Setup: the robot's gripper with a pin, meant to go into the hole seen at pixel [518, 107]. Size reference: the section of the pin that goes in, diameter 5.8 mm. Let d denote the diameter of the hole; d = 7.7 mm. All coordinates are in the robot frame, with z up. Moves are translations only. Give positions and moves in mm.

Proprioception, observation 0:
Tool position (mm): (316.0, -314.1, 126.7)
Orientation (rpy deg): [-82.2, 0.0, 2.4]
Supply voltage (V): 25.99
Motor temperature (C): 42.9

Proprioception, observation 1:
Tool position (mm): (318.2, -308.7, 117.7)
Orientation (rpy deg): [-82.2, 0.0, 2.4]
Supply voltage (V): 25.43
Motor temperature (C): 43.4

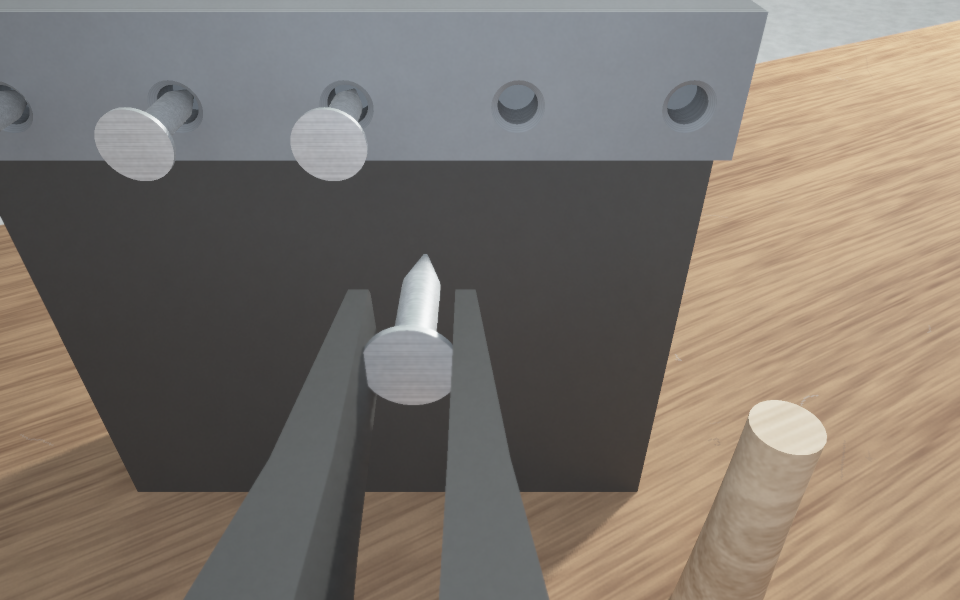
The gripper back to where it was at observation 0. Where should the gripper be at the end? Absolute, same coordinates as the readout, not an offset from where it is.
(316.0, -314.1, 126.7)

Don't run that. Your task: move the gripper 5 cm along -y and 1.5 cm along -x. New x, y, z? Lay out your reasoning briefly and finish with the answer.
Now at (318.2, -308.7, 117.7)
Move by (-15.0, -50.0, 0.0)
x: 318.2 - 15.0 = 303.2
y: -308.7 - 50.0 = -358.7
z: 117.7 + 0.0 = 117.7
=> (303.2, -358.7, 117.7)
